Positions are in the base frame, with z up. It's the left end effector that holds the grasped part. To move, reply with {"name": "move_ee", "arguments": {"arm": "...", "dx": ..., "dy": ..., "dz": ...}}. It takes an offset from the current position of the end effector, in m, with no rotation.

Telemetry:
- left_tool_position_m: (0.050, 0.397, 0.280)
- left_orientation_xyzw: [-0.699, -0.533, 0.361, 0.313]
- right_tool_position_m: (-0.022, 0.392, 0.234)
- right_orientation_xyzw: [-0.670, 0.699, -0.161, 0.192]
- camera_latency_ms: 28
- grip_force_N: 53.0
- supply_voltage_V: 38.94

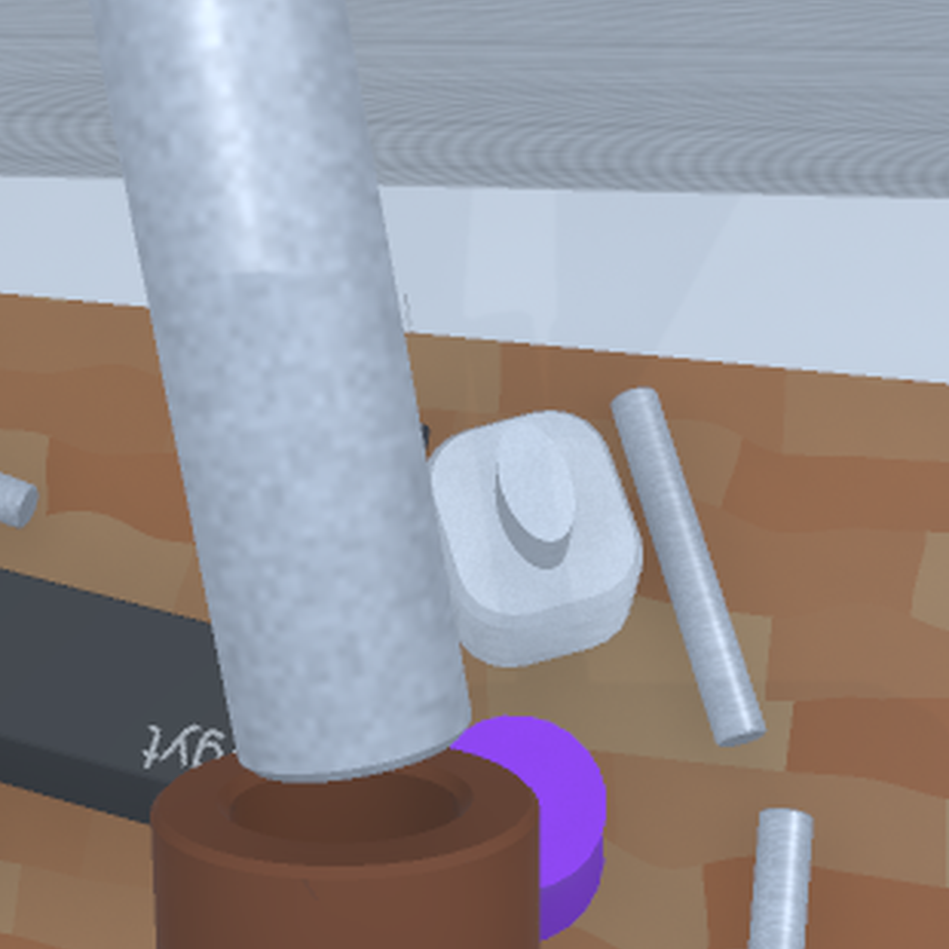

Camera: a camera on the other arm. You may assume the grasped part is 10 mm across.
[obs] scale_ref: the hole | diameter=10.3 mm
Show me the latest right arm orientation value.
[-0.670, 0.699, -0.161, 0.192]
